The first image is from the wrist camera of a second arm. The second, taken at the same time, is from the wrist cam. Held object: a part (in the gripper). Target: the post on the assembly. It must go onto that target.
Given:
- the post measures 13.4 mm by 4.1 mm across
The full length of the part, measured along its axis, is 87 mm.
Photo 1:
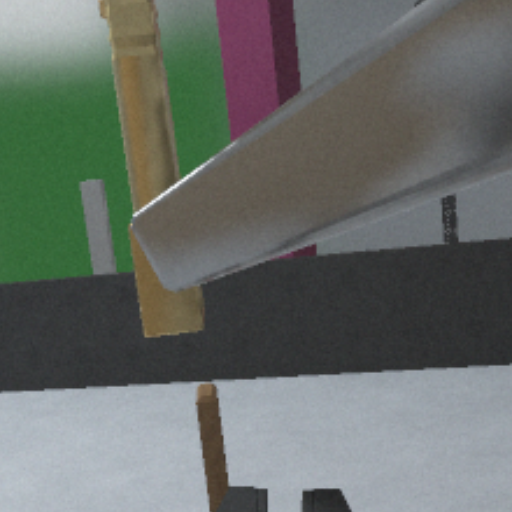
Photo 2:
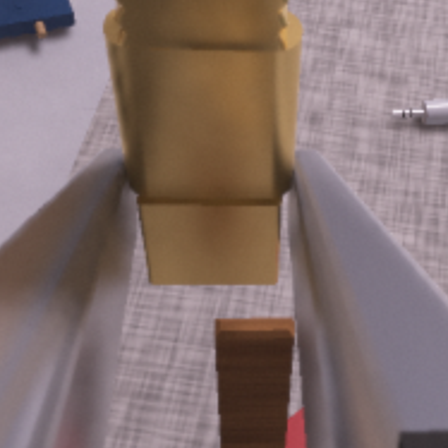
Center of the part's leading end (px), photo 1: (176, 325)
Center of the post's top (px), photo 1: (206, 389)
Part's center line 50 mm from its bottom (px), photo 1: (136, 39)
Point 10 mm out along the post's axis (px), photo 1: (199, 339)
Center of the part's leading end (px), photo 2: (214, 258)
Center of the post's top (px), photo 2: (254, 325)
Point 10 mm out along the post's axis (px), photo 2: (255, 291)
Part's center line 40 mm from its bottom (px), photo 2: (205, 63)
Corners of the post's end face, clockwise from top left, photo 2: (220, 320), (288, 319), (288, 329), (220, 330)
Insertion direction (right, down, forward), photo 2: [-0.09, 0.60, 0.80]
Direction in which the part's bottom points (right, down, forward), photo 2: [-0.09, 0.60, 0.79]
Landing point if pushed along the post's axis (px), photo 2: (217, 306)
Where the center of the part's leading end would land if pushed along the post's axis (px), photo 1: (186, 399)
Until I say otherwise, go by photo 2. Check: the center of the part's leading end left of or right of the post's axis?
Left
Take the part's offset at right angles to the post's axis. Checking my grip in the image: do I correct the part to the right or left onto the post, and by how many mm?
Right, 6.2 mm
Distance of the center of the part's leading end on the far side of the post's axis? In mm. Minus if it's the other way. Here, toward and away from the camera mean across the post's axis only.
3.9
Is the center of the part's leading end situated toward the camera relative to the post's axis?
No
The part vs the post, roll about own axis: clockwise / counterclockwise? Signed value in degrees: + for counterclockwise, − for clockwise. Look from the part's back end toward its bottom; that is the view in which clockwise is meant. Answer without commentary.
-0.6
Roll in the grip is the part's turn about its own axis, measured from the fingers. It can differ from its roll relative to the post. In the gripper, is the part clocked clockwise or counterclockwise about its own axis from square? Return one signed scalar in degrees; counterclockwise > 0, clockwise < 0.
-1.0
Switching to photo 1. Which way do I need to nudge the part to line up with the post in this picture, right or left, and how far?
Right, 4.0 mm
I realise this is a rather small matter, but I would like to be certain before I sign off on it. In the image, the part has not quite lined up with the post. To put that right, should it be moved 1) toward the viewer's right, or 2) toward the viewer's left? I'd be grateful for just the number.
1
